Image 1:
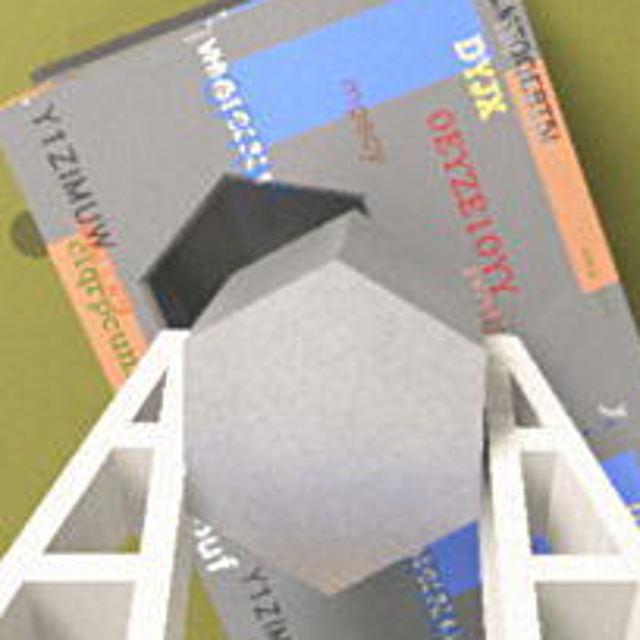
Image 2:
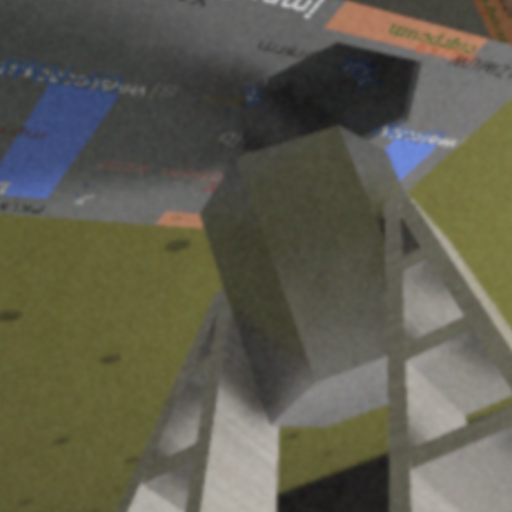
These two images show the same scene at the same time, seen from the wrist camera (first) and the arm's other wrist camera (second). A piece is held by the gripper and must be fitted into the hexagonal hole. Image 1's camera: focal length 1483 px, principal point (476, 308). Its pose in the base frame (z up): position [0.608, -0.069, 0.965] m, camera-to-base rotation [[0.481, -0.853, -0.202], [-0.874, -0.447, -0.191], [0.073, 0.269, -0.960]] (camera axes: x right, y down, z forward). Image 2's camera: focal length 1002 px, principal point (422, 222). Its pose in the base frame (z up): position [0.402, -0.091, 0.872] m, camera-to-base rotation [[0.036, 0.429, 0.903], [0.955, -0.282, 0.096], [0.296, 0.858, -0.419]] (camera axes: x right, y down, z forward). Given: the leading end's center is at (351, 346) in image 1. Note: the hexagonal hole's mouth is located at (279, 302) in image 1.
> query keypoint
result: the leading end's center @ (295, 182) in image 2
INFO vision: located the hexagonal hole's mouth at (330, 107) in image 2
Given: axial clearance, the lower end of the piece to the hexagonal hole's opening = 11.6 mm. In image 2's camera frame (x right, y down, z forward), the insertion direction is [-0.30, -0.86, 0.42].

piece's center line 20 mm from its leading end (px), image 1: (343, 384)
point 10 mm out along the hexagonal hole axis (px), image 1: (274, 323)
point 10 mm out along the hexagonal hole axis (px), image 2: (344, 153)
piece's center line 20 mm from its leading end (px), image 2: (332, 281)
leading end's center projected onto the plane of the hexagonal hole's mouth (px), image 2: (279, 128)
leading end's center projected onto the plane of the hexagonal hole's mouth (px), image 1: (352, 321)

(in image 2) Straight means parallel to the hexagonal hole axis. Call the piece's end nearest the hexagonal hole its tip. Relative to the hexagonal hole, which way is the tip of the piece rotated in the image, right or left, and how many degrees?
Left, 4 degrees

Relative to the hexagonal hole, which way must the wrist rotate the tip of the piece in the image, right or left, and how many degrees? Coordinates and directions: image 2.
Right, 4 degrees

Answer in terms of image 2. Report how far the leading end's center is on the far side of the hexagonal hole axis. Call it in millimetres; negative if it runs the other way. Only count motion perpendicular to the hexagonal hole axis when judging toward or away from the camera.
+2.1

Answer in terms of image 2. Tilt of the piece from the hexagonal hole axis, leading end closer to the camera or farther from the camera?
closer

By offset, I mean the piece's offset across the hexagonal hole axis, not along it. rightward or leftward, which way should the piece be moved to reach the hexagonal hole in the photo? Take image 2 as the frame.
rightward

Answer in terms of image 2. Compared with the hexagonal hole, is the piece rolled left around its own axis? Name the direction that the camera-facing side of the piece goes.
no

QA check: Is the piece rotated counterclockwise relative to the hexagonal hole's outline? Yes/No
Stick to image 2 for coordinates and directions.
No
